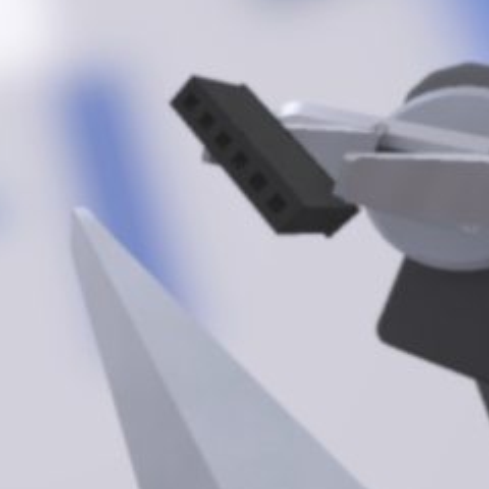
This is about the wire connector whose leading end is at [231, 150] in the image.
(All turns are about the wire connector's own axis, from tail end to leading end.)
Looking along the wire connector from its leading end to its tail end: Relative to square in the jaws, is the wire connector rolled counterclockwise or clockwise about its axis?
clockwise

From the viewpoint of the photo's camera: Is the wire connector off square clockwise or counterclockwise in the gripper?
clockwise

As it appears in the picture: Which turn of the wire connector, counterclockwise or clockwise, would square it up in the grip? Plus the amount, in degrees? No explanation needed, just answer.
counterclockwise, 32 degrees

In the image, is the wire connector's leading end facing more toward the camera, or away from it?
toward

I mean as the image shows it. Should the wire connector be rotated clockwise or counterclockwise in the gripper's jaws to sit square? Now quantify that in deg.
counterclockwise, 32 degrees
